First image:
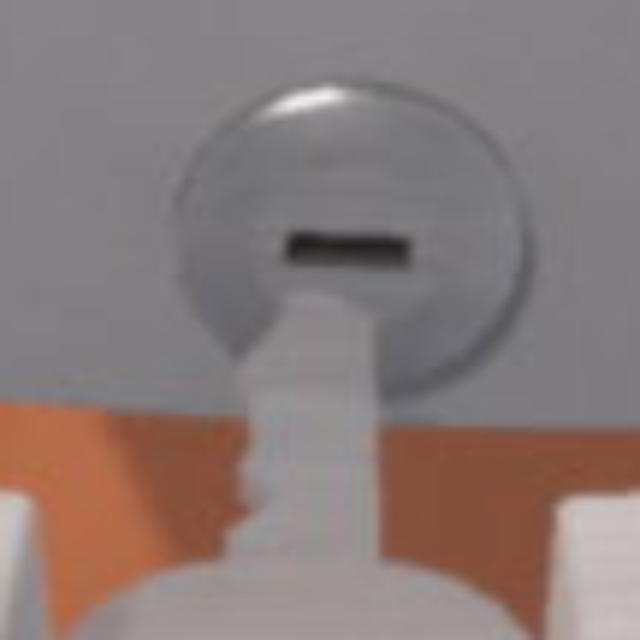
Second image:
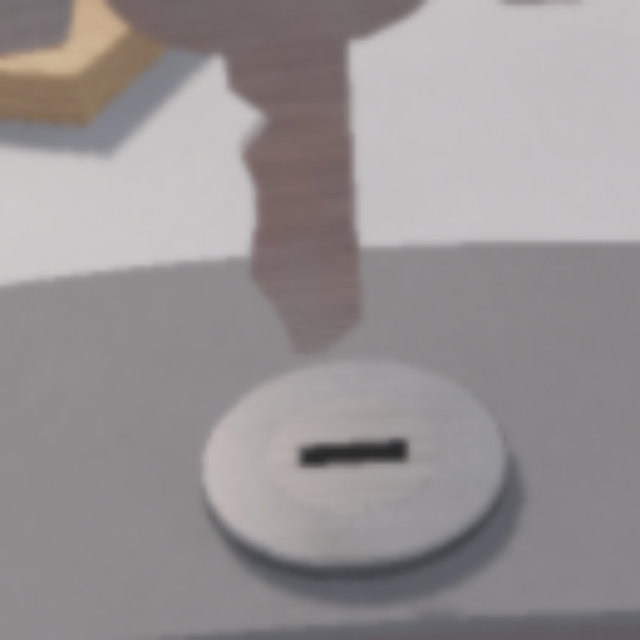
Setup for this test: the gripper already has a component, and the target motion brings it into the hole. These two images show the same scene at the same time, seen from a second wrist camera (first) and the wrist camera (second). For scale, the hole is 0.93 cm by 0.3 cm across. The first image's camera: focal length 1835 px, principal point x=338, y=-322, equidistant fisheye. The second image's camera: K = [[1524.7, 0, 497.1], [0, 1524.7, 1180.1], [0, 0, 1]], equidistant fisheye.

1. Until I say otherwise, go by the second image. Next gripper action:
Turn the component 3 degrees clockwise, as seen from its back end. Move the component 2.9 mm right and 2.2 mm towards the camera. Then push it straight in.
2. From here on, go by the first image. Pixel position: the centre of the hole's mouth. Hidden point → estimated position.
x=348, y=250
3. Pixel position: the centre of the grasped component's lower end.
x=308, y=305
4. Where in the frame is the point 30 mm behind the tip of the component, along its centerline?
x=301, y=595
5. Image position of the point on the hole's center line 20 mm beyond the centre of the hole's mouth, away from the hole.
x=350, y=408
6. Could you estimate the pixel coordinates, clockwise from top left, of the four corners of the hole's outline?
x=286, y=230, x=412, y=236, x=410, y=269, x=284, y=264
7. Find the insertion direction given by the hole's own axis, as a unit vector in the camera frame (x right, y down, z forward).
[0.00, -0.24, 0.97]
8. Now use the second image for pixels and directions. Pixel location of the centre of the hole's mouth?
x=352, y=453
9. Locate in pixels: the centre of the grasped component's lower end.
x=309, y=344
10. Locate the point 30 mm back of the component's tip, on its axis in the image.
x=282, y=26
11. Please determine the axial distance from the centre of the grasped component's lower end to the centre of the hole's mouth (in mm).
10.9 mm
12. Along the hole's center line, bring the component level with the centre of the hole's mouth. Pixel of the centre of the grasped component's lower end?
x=318, y=440
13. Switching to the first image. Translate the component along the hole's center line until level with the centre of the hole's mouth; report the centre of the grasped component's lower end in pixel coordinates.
x=310, y=225
